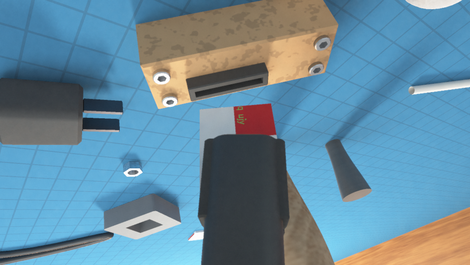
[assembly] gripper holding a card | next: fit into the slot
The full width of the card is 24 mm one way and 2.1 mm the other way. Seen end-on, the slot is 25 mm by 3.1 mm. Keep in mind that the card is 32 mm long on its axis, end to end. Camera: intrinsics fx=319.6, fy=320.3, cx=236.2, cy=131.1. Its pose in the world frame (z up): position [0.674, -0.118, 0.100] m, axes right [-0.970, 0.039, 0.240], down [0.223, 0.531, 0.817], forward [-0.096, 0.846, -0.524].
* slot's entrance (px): (229, 87)
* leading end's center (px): (235, 107)
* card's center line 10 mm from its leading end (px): (237, 132)
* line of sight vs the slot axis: 51°
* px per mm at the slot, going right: 2.8
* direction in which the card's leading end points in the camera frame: [-0.07, -0.81, 0.58]
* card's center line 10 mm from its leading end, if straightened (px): (242, 132)
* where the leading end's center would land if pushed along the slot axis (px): (228, 84)
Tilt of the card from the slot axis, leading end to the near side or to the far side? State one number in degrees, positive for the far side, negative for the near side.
5
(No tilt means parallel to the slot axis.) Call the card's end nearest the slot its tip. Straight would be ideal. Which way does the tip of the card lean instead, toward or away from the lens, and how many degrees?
Away from the lens, 5°
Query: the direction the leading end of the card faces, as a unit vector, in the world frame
[-0.17, 0.06, -0.98]
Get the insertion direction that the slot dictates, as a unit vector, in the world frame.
[0.00, 0.00, -1.00]
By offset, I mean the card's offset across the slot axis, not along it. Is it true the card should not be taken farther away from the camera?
No
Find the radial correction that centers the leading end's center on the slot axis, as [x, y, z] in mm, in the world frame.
[-0.3, 1.6, 0.0]
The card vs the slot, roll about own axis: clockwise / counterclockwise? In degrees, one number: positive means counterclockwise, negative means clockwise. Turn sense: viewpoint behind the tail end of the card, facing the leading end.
0
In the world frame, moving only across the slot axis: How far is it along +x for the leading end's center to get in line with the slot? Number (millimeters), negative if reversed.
-0.3
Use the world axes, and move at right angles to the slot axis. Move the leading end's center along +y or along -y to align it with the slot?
+y
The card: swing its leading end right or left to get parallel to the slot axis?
left
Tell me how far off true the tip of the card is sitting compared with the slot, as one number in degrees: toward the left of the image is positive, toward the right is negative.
-9°
